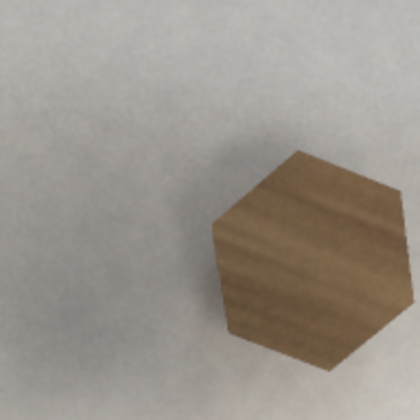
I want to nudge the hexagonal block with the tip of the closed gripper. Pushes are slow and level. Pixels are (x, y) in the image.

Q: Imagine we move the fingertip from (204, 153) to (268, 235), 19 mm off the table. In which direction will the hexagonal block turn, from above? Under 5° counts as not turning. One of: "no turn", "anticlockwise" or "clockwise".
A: no turn
